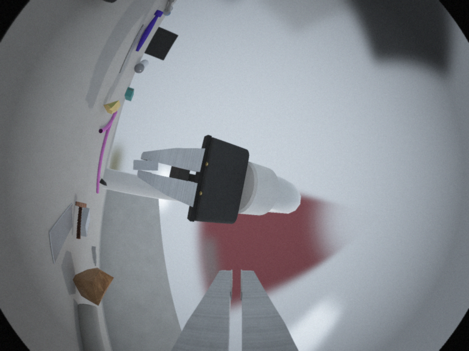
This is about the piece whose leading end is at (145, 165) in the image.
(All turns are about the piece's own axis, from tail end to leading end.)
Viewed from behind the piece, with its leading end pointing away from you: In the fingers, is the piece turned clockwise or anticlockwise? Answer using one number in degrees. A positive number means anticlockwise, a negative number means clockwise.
-11

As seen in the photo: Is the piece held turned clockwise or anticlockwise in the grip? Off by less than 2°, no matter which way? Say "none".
anticlockwise

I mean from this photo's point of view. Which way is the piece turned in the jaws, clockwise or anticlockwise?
anticlockwise

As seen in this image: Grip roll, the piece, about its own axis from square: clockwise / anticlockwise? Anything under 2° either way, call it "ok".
anticlockwise

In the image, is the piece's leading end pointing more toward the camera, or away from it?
toward
